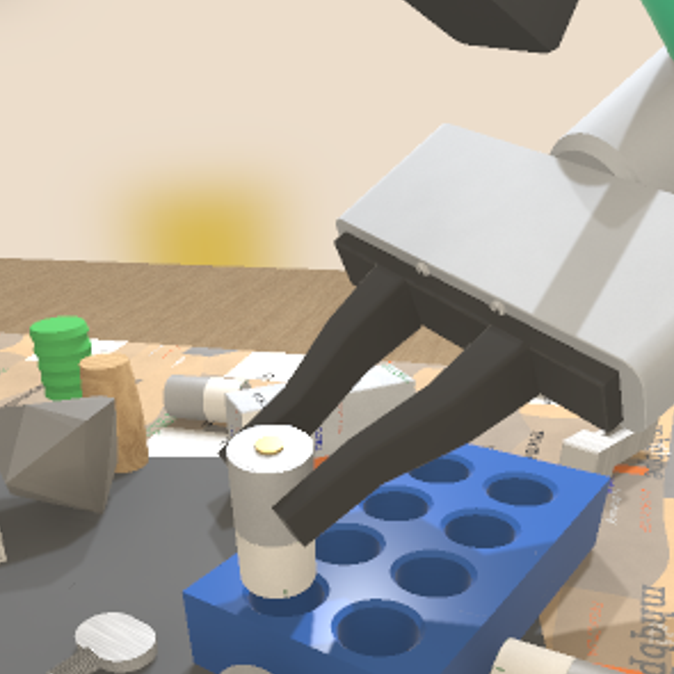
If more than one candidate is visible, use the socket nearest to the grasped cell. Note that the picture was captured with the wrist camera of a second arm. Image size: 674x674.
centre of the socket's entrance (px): x=285, y=590
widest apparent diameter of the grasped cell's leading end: 75 px
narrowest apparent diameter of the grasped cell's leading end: 51 px
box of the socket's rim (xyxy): [247, 569, 324, 613]
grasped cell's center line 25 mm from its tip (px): x=274, y=514
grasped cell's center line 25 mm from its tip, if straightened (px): x=274, y=508
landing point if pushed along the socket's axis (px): x=279, y=596
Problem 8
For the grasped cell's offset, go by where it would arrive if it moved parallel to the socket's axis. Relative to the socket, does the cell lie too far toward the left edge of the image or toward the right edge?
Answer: It lies too far toward the left edge.
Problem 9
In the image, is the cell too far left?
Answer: Yes
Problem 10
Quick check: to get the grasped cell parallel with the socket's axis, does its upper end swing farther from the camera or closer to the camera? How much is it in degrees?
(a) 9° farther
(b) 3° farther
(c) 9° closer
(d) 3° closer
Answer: a
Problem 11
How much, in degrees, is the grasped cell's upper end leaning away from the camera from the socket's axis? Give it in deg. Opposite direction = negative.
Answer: -9
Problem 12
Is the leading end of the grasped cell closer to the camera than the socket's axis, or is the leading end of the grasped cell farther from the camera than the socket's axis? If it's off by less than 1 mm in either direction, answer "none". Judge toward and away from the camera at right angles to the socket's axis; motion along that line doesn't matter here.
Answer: closer
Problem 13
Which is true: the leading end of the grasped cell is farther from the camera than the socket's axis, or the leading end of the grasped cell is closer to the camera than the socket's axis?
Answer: closer
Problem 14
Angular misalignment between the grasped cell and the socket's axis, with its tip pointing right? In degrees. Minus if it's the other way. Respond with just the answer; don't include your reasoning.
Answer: 0
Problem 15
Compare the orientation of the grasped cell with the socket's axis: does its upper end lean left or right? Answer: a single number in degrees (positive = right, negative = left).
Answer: 0
